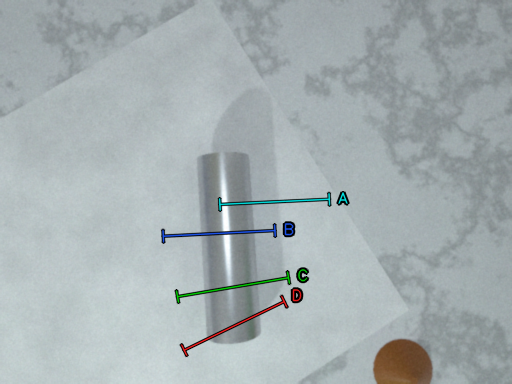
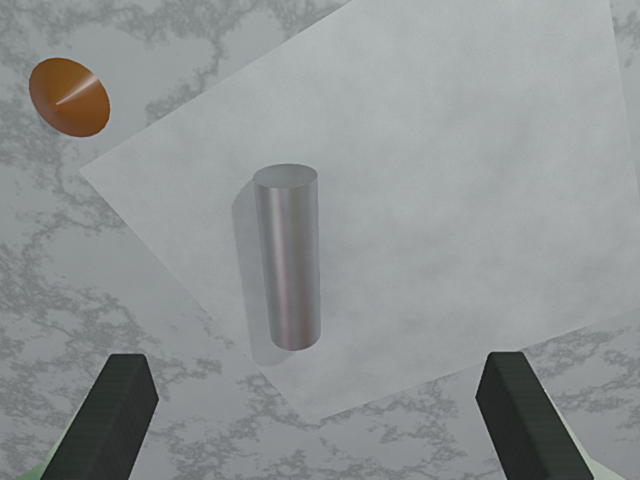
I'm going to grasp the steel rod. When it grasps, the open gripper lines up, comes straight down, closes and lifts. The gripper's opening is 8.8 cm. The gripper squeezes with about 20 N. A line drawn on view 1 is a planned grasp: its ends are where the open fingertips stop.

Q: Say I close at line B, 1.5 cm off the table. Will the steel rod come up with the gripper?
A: Yes.

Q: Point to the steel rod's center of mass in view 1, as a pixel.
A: (228, 243)
